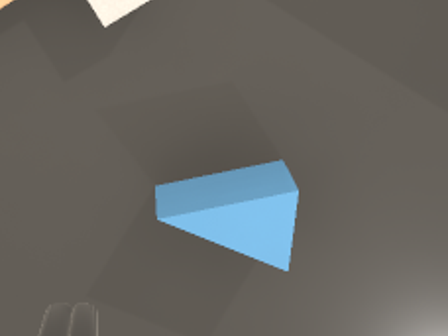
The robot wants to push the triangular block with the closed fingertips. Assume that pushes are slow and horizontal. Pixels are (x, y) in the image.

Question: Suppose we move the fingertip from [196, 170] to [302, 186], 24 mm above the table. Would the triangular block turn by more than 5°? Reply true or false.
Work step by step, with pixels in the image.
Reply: In the image, it goes mostly right.
The center of mass is at [242, 209]. Projected to the push's height, it's at [244, 215].
The push's line passes above the center of mass.
Pushing right, above the center of mass, turns it clockwise.
Answer: true
